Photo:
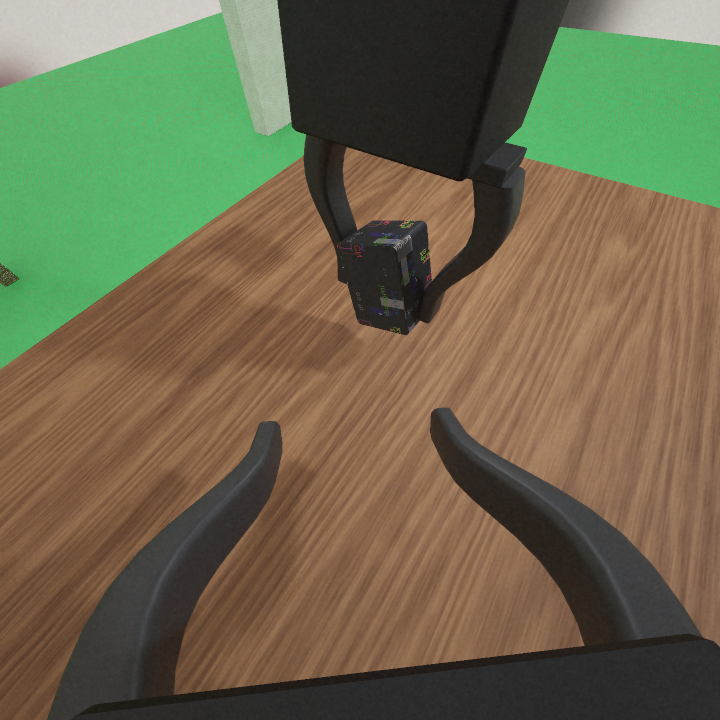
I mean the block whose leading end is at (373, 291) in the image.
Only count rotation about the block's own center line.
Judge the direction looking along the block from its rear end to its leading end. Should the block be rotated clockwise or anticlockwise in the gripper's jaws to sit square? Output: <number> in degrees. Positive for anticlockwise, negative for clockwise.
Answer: 20
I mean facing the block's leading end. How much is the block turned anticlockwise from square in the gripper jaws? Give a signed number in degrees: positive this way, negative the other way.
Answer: 20
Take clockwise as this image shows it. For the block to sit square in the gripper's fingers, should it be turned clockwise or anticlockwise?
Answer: Clockwise
